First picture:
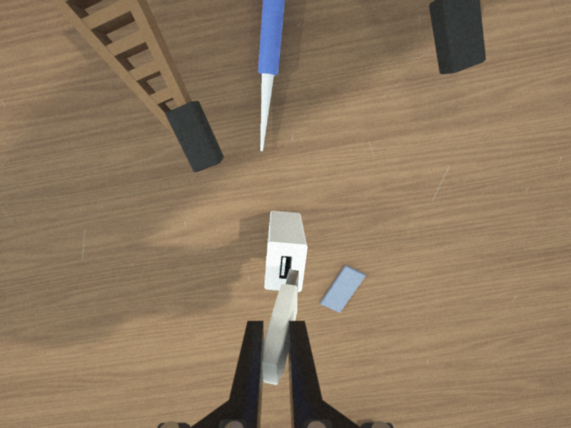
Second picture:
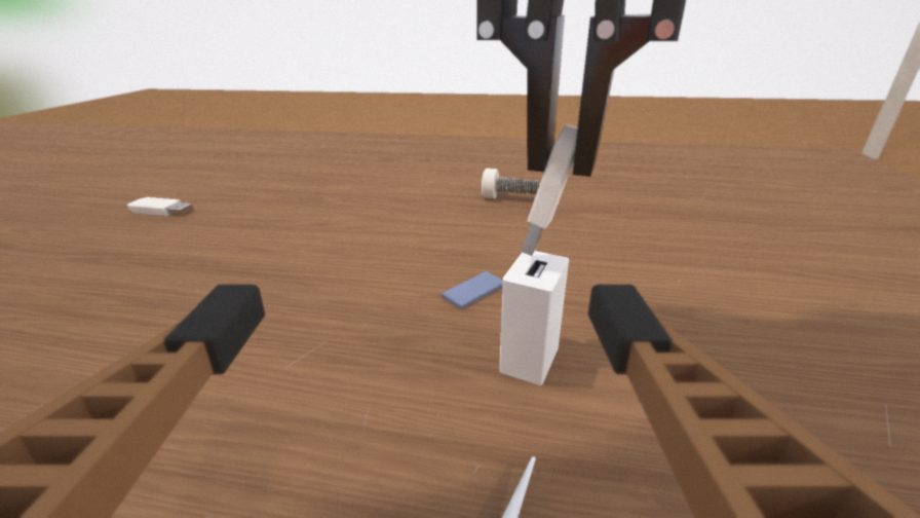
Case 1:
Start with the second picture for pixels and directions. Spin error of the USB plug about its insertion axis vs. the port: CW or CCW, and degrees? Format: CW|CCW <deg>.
CCW 5.1
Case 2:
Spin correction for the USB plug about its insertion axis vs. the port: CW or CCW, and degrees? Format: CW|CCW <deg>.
CW 5.1
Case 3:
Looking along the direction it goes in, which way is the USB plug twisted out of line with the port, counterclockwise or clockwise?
It's twisted 5.1° counterclockwise out of line.
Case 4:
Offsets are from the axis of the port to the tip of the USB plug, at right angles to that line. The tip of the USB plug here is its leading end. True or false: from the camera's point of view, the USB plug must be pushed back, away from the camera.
False
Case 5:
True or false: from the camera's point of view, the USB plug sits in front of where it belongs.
False
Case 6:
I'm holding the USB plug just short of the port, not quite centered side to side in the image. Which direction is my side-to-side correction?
Rightward.
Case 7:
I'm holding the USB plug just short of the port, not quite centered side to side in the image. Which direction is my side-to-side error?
Leftward.
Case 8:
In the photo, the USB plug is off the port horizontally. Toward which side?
The left side
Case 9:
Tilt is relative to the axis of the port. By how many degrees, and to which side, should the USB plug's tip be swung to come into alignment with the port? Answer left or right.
14.8 degrees, right
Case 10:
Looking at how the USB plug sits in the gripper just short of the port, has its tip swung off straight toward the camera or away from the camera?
Its tip has swung 9.3° toward the camera.
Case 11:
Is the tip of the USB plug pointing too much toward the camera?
Yes
